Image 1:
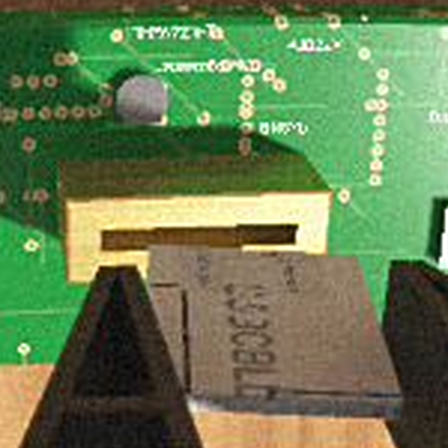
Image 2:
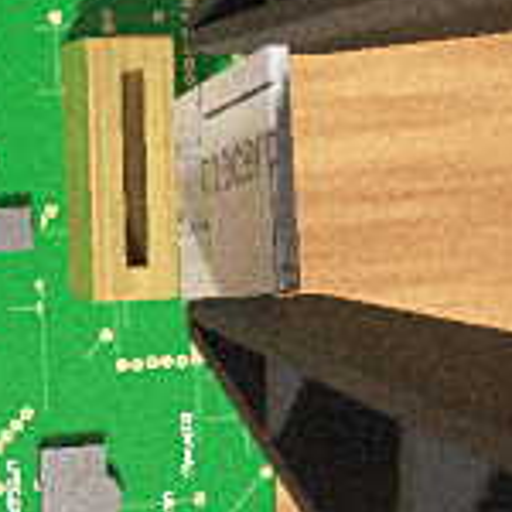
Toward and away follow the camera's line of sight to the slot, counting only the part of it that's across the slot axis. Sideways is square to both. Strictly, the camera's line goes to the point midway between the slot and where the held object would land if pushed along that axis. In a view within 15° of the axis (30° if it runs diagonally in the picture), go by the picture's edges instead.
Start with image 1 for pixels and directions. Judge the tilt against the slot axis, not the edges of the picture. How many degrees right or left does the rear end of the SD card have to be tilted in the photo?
7.6° right.
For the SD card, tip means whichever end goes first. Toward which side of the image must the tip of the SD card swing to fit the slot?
Left
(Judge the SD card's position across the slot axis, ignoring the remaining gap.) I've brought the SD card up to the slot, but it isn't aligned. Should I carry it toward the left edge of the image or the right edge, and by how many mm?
The left edge, 4.6 mm
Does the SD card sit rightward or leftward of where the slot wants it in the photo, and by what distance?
Rightward, 4.6 mm
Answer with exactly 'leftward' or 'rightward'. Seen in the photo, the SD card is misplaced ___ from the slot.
rightward
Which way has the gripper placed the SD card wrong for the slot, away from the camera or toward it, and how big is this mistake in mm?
Toward the camera, 0.7 mm.
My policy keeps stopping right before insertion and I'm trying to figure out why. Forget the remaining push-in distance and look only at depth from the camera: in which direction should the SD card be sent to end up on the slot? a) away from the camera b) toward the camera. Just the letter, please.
a
